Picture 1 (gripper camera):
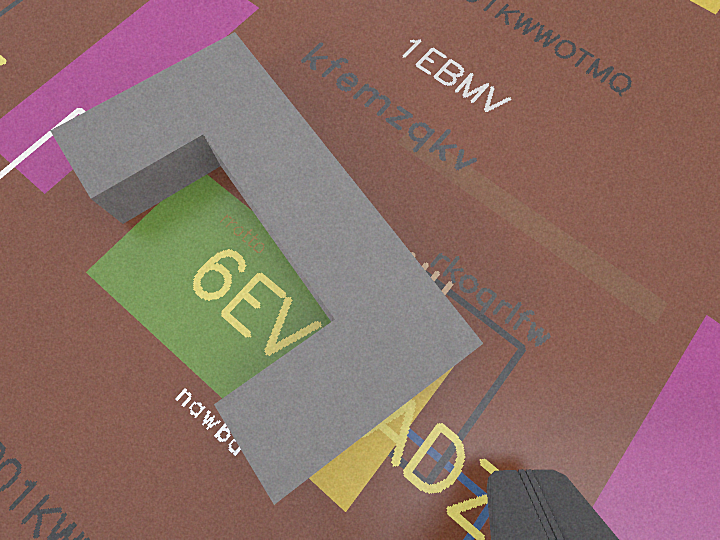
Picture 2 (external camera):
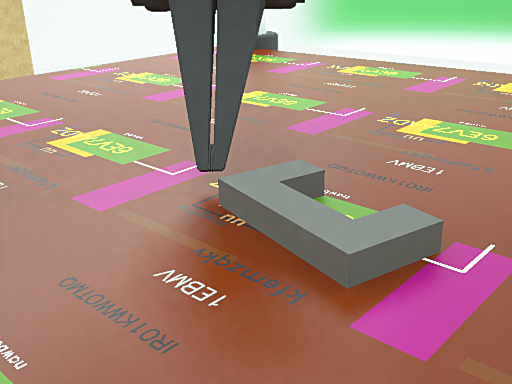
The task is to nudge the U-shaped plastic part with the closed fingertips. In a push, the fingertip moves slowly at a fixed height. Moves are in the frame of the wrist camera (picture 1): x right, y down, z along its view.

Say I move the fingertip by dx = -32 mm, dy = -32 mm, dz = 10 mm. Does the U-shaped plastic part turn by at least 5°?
No

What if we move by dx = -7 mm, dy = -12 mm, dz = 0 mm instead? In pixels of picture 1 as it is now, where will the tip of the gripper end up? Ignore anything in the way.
(491, 418)

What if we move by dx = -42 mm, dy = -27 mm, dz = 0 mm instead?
(323, 348)

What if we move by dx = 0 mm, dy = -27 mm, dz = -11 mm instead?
(545, 357)
